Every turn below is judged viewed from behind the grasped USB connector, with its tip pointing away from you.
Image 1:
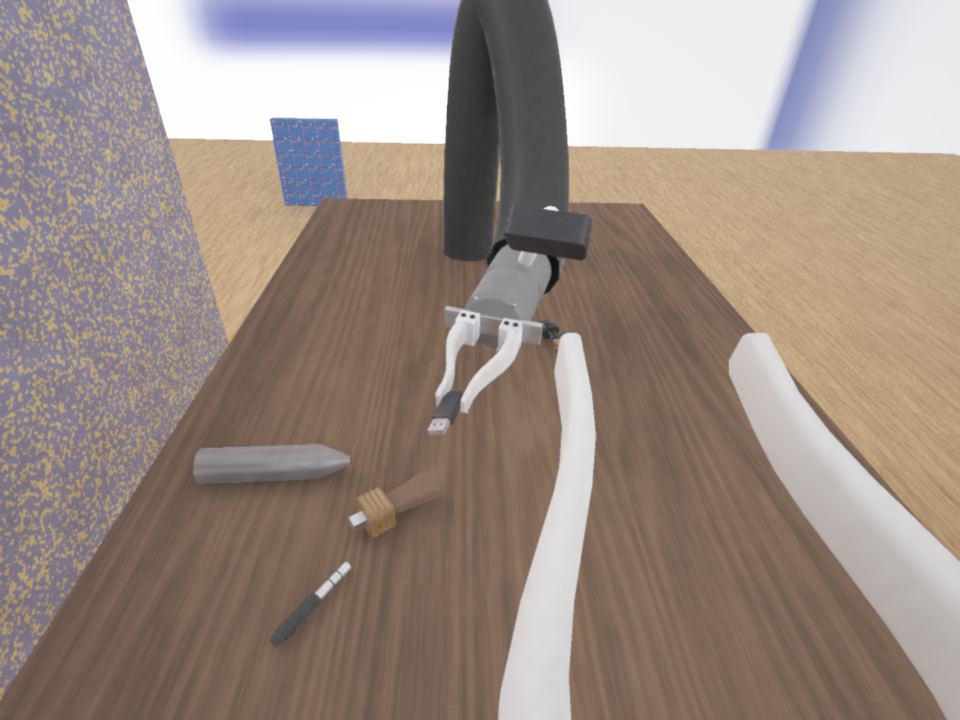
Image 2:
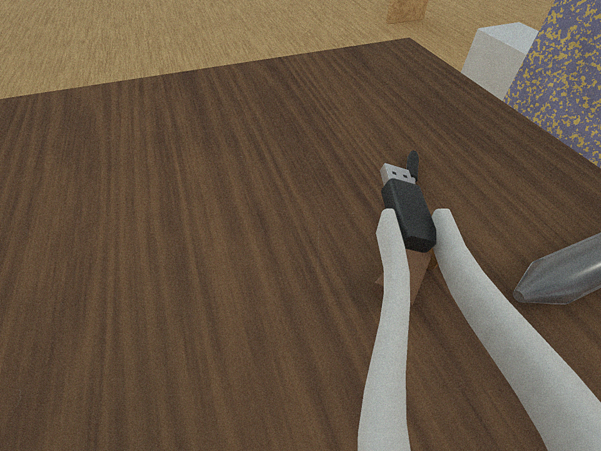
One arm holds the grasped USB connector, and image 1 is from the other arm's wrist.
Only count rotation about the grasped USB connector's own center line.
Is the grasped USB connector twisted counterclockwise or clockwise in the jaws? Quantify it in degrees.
19 degrees clockwise
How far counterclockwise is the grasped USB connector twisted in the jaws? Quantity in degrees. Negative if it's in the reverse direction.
-19
